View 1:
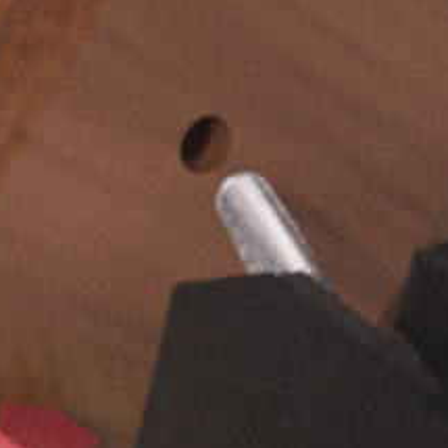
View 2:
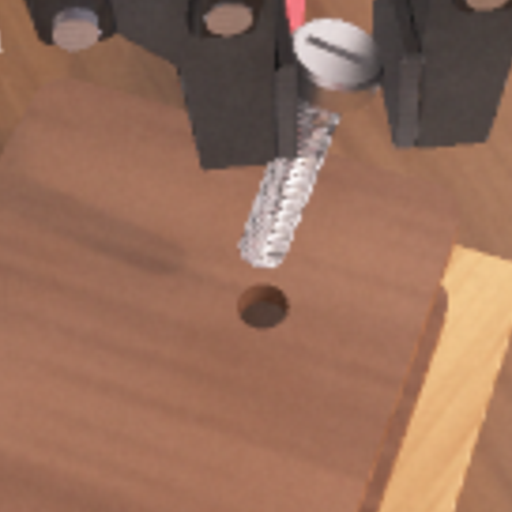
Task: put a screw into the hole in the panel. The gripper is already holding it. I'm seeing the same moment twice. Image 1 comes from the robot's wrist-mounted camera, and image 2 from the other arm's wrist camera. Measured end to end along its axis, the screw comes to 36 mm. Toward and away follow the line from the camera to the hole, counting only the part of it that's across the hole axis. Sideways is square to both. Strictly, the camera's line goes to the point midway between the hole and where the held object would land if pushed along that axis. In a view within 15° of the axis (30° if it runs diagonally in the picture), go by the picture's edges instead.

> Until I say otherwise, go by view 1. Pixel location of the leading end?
(242, 197)

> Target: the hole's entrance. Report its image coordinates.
(206, 145)

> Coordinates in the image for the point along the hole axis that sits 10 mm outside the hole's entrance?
(253, 176)

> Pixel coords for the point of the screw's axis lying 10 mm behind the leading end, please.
(269, 244)

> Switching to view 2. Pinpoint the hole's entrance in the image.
(262, 306)

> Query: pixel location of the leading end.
(261, 251)

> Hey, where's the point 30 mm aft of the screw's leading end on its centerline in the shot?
(323, 90)

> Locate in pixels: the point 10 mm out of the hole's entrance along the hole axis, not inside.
(262, 265)

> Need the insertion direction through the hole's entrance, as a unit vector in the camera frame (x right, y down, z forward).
[0.04, 0.62, 0.79]

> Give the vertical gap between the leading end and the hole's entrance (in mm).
9 mm

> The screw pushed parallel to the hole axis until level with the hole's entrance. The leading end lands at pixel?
(261, 288)

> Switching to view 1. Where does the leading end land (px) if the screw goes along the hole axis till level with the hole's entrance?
(201, 168)

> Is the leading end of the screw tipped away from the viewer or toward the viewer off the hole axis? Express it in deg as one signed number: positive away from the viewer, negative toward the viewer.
10

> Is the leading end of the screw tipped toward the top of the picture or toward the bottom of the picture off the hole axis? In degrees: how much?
up, 12°

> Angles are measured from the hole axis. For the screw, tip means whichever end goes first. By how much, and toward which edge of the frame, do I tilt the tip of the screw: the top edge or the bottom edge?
12° toward the bottom edge

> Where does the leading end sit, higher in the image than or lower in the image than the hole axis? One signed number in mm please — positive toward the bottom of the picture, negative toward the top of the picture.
2

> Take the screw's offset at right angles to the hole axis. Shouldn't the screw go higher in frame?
Yes
